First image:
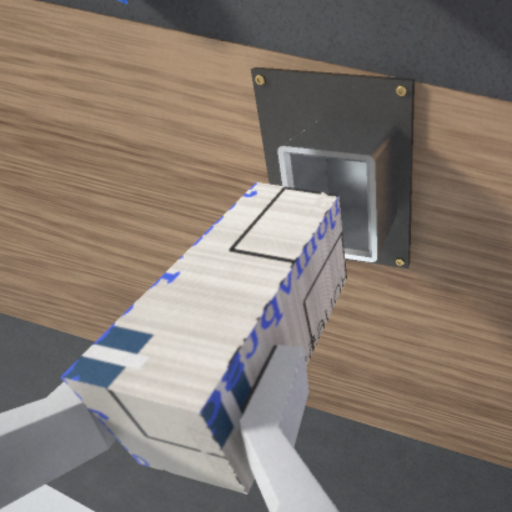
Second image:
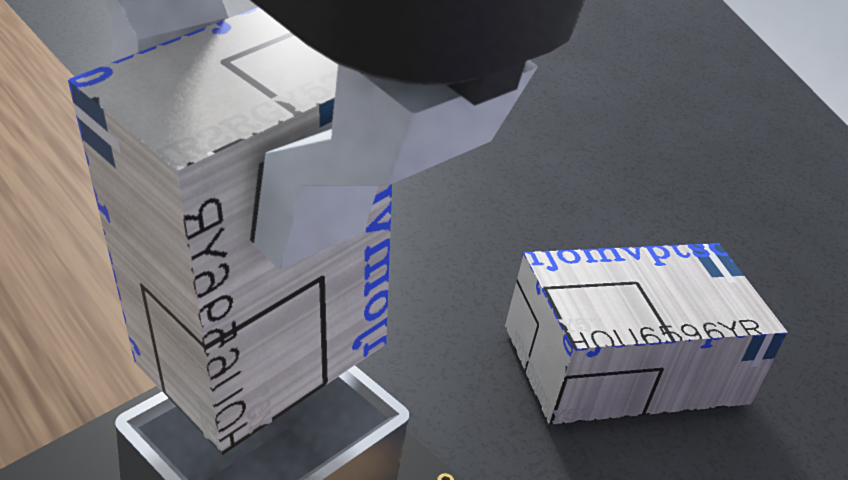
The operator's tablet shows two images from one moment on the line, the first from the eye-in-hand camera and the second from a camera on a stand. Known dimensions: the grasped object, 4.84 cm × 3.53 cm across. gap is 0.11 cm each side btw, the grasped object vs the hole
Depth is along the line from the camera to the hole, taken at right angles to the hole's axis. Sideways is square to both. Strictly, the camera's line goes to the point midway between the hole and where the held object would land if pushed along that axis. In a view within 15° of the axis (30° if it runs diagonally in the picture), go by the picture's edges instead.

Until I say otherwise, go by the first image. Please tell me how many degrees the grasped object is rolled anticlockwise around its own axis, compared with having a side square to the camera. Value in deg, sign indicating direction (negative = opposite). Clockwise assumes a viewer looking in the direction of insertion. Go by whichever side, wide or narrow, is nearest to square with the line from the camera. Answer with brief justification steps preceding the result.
Across its tip, its midline runs from (267, 226) to (343, 239)
Square to the camera, that would run from (268, 211) to (339, 253)
So it's rolled about 31° anticlockwise
Answer: 31

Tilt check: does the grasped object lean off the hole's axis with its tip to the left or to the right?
Left

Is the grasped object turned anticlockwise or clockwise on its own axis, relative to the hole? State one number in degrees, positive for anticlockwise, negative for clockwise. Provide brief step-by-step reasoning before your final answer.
Across its tip, its midline runs from (267, 226) to (343, 239)
Matched to the hole, that would run from (267, 227) to (343, 238)
So it's rolled about 2° clockwise
Answer: -2

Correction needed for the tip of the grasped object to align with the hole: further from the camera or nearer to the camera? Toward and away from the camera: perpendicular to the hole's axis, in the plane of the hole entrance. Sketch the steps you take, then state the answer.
The first image: tip at (304, 233), hole at (329, 207)
The second image: tip at (262, 353), hole at (267, 417)
Let g be the gap along the axis, d the offset away from the first image's camera, and s the offset to the right in the first image
s ≈ -1.6 mm
In the first image it looks 15.1 mm out along the axis: 0.64 g + 0.77 d + 0.01 s = 15.1
In the second image it looks -1.9 mm across the axis (right is positive): -1.0 d + 0.1 s = -1.9
Solving: g = 21.5 mm, d = 1.7 mm
Answer: Nearer

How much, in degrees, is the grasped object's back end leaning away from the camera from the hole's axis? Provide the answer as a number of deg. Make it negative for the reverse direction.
6

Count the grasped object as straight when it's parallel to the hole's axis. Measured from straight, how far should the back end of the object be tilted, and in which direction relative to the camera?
6°, toward the camera
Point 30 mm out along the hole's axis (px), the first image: (300, 245)
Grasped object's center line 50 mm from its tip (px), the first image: (233, 339)
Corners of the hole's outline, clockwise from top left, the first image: (287, 155), (364, 164), (368, 254), (299, 244)
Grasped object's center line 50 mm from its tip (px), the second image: (247, 192)
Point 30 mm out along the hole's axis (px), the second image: (272, 331)
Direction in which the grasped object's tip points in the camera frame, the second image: [-0.05, 0.74, 0.67]
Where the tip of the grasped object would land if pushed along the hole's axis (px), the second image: (259, 413)
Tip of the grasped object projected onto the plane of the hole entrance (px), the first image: (325, 207)
